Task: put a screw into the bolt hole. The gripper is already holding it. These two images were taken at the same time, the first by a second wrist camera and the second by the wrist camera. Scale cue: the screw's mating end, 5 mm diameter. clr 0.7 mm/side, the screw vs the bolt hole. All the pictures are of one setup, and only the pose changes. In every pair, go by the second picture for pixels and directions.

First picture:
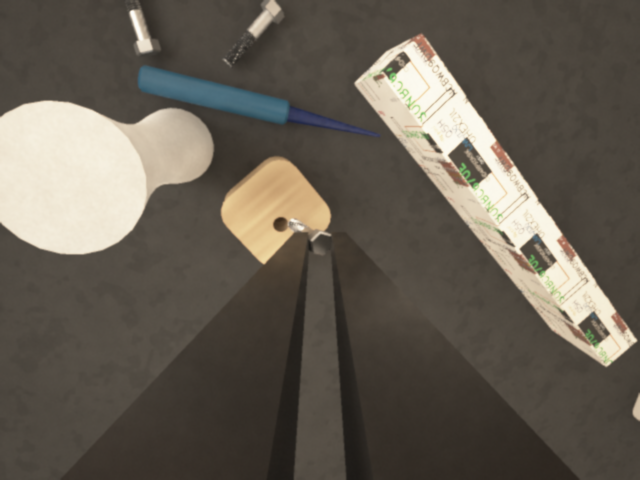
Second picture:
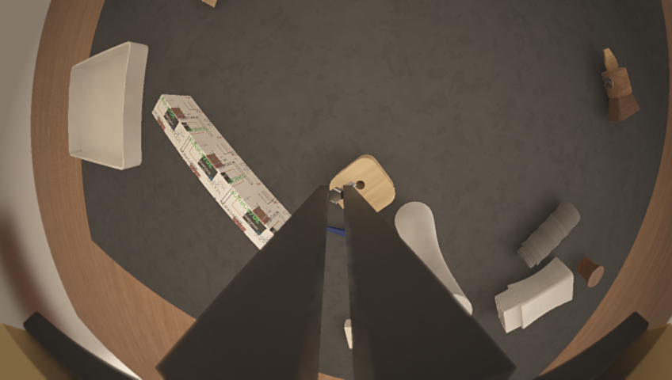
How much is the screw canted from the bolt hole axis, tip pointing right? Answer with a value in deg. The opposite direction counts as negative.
14
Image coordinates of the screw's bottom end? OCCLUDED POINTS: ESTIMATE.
[352, 185]
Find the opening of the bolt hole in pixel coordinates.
[360, 185]

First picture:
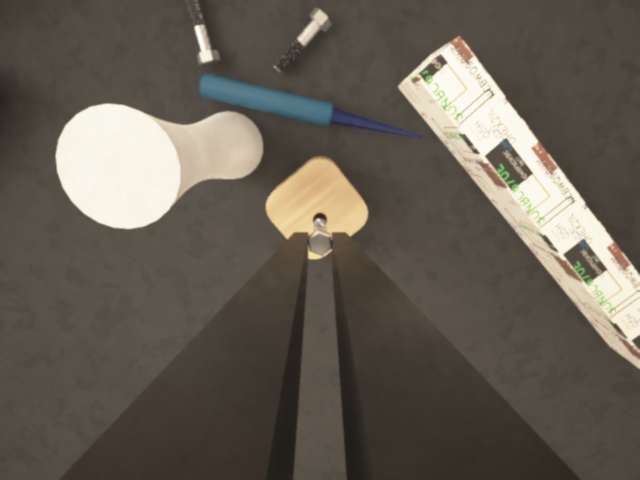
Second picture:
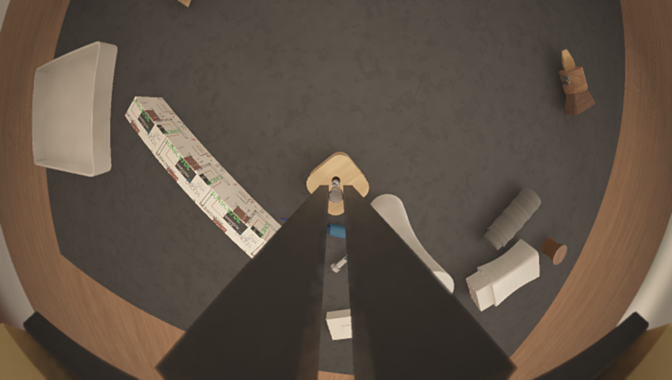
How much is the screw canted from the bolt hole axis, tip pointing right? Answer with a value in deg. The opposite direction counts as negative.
0
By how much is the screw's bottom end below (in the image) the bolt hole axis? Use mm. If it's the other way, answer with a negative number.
0.0
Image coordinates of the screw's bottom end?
[335, 183]
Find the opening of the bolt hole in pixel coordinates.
[335, 180]

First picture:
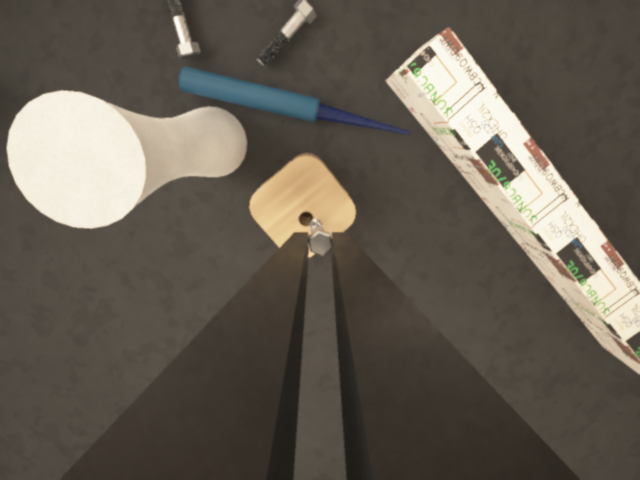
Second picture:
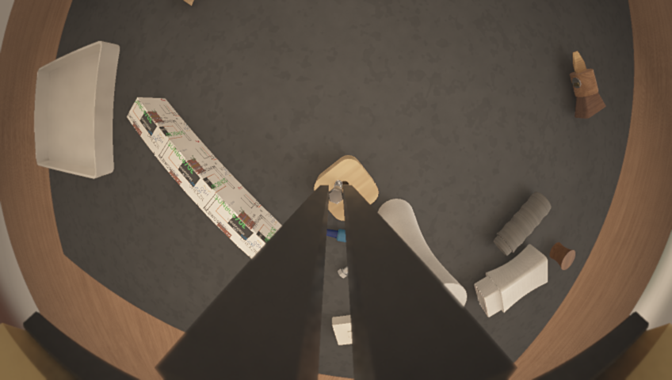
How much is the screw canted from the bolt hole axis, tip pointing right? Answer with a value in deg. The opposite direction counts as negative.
3
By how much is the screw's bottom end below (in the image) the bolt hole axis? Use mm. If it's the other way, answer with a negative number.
-1.8
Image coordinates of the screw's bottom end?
[338, 183]
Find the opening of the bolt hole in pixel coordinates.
[344, 185]

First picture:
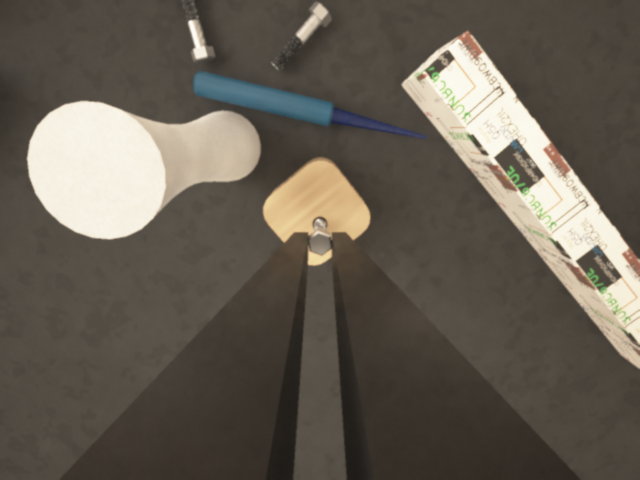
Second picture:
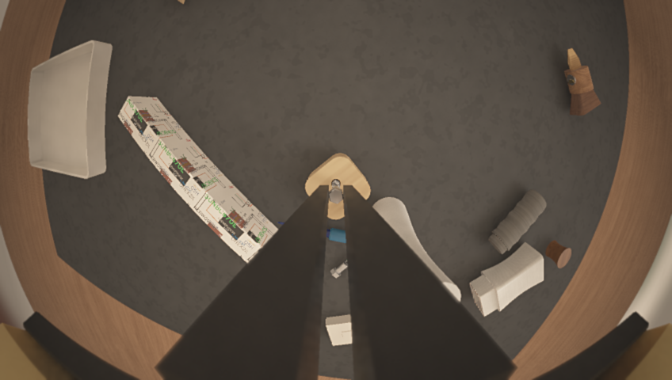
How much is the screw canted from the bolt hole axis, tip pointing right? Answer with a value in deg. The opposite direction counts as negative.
0
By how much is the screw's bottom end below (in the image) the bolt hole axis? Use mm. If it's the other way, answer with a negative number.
0.0
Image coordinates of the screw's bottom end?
[335, 183]
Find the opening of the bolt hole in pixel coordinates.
[335, 183]

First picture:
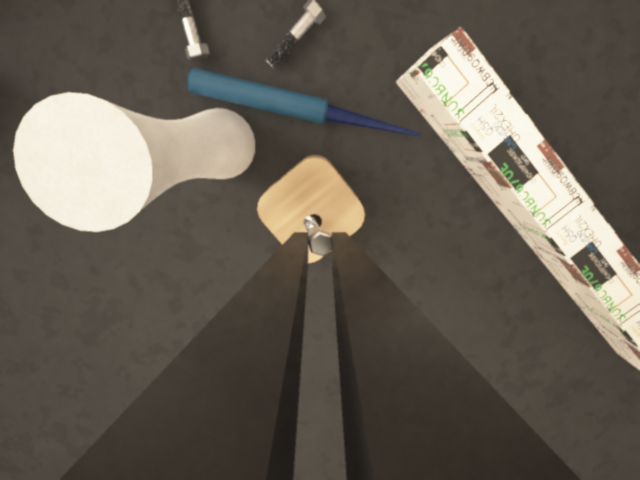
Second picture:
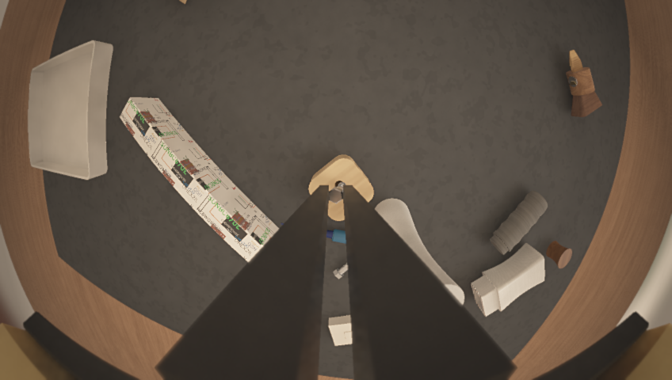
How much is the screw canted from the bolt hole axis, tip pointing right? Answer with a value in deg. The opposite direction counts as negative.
10
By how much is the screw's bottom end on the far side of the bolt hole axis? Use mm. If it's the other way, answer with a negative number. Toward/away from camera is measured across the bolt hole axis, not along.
0.2
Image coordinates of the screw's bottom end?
[342, 185]
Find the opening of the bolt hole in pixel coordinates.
[339, 185]

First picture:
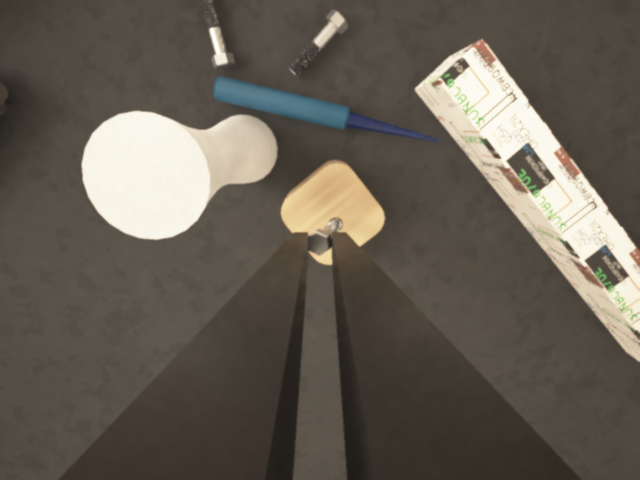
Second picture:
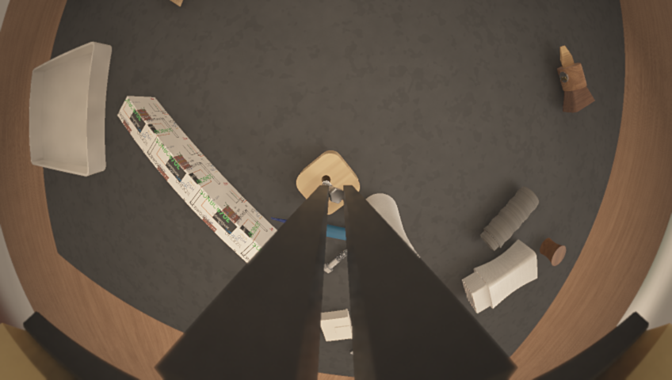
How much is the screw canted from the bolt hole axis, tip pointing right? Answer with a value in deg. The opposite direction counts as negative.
-15
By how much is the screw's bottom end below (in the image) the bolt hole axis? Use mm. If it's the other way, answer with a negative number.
1.7
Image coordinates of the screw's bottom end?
[325, 184]
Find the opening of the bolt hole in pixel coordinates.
[326, 179]
